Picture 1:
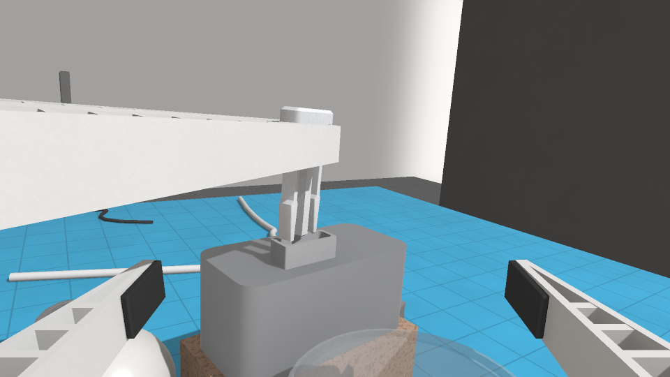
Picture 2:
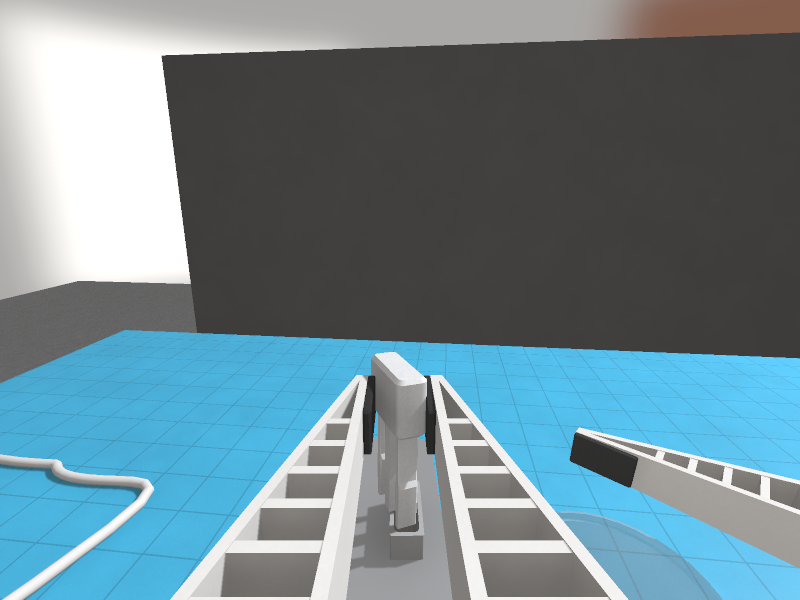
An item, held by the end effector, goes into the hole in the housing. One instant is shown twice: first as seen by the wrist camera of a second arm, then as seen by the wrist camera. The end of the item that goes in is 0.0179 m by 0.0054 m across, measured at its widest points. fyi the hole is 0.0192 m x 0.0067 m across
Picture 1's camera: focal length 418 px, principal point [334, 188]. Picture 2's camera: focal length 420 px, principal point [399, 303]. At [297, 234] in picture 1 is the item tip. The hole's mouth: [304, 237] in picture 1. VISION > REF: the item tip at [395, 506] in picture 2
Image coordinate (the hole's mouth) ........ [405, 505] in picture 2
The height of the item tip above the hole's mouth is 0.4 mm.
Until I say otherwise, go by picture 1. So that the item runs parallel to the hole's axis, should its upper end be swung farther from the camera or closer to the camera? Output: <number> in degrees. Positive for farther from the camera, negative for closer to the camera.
-1
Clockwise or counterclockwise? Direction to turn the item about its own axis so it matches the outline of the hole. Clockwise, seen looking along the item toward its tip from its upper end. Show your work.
Across its tip, its midline runs from [291, 232] to [304, 236]
Matched to the hole, that would run from [293, 232] to [302, 236]
So it's rolled about 21° counterclockwise
=> clockwise
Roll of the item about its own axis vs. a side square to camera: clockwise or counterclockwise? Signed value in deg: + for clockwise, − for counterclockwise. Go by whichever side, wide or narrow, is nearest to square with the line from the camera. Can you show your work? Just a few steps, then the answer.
Across its tip, its midline runs from [291, 232] to [304, 236]
Square to the camera, that would run from [289, 233] to [305, 235]
So it's rolled about 32° clockwise
=> +32
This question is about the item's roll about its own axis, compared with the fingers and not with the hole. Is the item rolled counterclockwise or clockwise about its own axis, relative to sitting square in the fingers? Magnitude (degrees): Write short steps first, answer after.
Across its tip, its midline runs from [291, 232] to [304, 236]
Square in the fingers, that would run from [293, 232] to [302, 236]
So it's rolled about 22° counterclockwise
=> counterclockwise, 22 degrees
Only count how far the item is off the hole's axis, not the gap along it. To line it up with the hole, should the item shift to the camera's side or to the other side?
the camera's side
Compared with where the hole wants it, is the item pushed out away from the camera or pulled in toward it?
Pushed out
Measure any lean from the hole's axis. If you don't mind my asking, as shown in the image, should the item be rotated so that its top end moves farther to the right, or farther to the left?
Its top end should move 2° farther to the left.
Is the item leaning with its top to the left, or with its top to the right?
Top to the right
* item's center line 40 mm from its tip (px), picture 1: [307, 116]
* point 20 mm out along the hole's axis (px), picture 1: [307, 179]
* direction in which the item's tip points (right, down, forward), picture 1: [-0.10, 0.98, 0.18]
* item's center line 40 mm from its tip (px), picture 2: [397, 374]
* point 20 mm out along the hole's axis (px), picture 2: [406, 444]
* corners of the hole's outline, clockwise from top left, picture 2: [394, 483], [415, 483], [419, 532], [394, 532]
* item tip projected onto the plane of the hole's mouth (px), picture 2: [395, 508]
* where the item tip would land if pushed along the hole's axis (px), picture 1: [297, 235]
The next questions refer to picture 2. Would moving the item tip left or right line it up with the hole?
right
